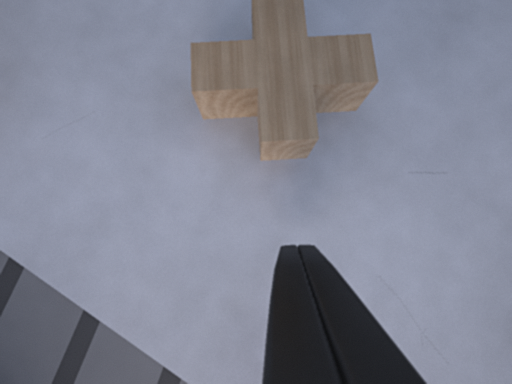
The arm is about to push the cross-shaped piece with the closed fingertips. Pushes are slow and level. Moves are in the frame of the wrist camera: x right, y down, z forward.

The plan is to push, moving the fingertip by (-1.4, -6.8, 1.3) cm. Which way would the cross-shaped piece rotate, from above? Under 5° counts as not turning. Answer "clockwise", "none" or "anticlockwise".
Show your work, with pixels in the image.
The push goes from (297, 250) to (263, 101).
In the image, it goes mostly up.
The center of mass is at (280, 79).
The push's line passes left of the center of mass.
Pushing up, left of the center of mass, turns it clockwise.
Answer: clockwise

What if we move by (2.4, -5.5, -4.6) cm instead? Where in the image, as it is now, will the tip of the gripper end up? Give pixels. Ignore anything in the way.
(415, 77)

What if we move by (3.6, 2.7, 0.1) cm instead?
(380, 310)
